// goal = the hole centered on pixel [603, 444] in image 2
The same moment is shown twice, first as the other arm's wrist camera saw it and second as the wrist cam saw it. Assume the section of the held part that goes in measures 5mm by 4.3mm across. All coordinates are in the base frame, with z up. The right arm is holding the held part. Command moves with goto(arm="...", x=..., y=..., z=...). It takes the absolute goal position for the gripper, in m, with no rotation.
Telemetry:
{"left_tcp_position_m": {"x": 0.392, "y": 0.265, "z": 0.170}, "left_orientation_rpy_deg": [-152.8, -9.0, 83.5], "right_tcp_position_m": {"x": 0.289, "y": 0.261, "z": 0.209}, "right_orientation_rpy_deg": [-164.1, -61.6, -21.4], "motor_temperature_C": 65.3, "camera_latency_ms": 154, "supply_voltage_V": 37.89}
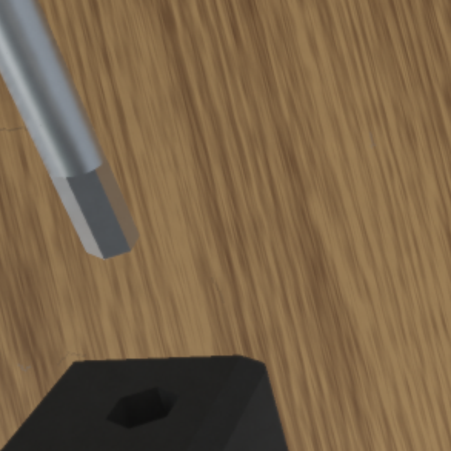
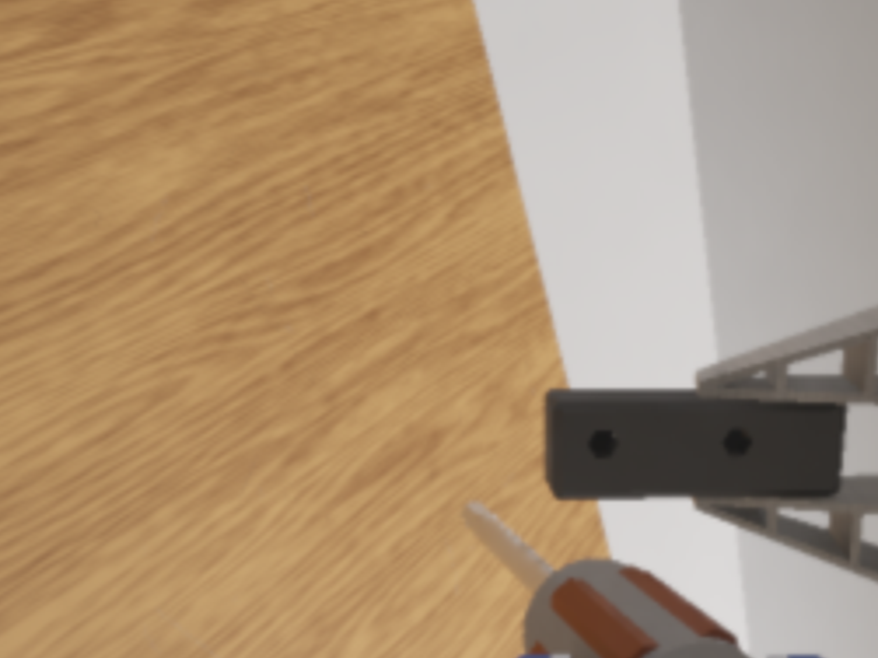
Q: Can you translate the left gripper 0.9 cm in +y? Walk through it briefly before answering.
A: Now at {"x": 0.392, "y": 0.265, "z": 0.170}
Move by {"x": 0.000, "y": 0.009, "z": 0.000}
x: 0.392 + 0.000 = 0.392
y: 0.265 + 0.009 = 0.274
z: 0.170 + 0.000 = 0.170
So: goto(arm="left", x=0.392, y=0.274, z=0.170)
